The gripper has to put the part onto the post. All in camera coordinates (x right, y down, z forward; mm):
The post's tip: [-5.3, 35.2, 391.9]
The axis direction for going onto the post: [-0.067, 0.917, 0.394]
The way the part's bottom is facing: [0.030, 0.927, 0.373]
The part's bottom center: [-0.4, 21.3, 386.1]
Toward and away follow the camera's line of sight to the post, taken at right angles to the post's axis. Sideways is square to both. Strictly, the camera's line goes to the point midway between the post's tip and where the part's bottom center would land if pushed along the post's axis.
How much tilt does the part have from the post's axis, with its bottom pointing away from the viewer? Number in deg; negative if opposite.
-1.2
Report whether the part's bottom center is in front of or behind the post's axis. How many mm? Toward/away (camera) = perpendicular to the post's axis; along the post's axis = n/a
behind, 0.3 mm
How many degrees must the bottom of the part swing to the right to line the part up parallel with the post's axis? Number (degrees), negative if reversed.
-5.6
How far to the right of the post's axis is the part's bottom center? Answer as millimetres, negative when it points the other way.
3.9
